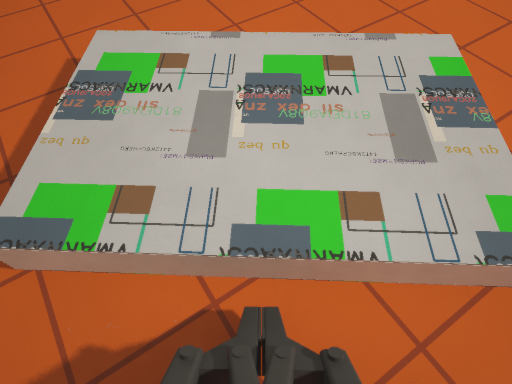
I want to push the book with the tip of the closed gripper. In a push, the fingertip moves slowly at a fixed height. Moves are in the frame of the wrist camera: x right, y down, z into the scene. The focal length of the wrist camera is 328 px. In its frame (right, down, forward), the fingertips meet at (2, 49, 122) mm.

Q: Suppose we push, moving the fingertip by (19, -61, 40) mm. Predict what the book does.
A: It slides, and turns counterclockwise by about 10° (seen from above).

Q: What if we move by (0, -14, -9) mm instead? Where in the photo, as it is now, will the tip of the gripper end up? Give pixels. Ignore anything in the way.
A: (261, 292)

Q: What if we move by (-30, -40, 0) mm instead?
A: (180, 215)
